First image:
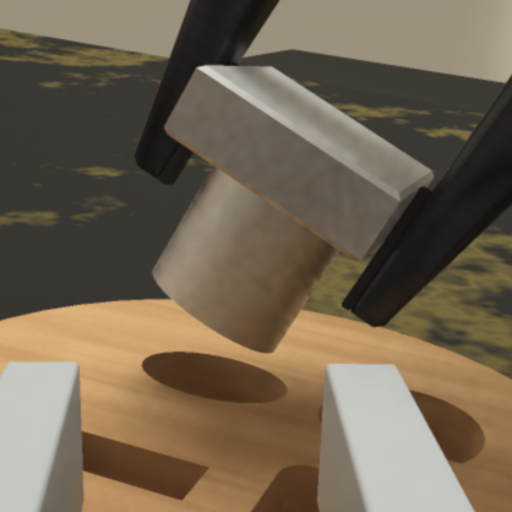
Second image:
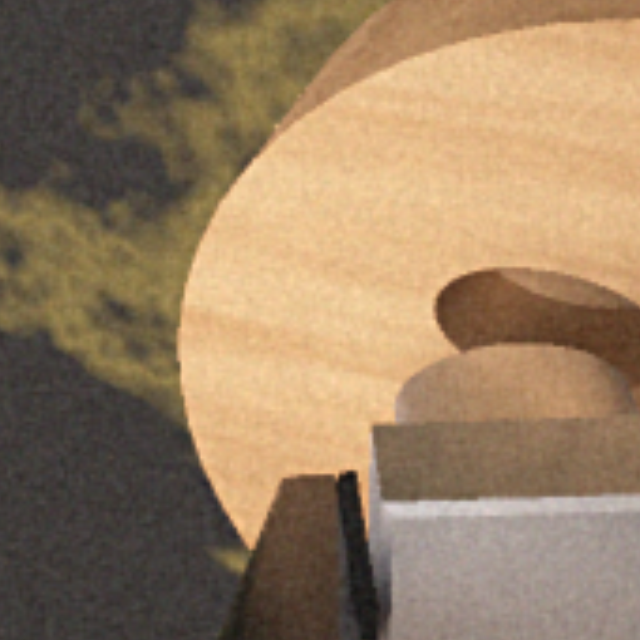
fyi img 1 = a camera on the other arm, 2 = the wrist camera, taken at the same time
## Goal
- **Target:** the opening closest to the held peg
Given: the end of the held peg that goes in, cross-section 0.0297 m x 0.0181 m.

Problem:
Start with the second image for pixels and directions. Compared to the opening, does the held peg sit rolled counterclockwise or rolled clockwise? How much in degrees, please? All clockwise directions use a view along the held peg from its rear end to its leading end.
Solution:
0 degrees
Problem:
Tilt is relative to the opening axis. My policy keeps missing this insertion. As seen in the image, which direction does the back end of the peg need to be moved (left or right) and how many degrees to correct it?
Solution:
Left, 22 degrees
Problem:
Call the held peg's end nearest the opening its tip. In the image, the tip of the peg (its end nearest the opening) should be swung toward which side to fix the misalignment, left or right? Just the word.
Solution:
right
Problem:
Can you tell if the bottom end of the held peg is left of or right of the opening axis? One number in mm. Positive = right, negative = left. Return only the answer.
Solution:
-1.1
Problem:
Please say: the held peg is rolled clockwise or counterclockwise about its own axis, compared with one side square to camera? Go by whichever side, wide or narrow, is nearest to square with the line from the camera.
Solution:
Clockwise
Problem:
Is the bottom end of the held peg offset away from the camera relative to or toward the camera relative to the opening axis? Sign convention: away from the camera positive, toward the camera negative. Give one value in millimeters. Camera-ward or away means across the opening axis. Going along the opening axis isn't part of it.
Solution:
+0.7
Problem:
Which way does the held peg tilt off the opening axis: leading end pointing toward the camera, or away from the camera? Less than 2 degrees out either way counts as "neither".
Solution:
Away
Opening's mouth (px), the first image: [213, 376]
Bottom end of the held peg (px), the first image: [213, 309]
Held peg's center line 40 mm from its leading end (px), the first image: [316, 140]
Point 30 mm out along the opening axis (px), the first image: [226, 238]
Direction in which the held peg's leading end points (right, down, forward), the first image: [-0.49, 0.80, 0.34]
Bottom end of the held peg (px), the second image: [511, 403]
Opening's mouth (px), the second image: [548, 331]
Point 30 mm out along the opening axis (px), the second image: [489, 484]
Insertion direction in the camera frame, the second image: [0.40, -0.60, 0.69]
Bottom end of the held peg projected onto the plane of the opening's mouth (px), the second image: [539, 332]
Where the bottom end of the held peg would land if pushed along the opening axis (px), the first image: [207, 375]
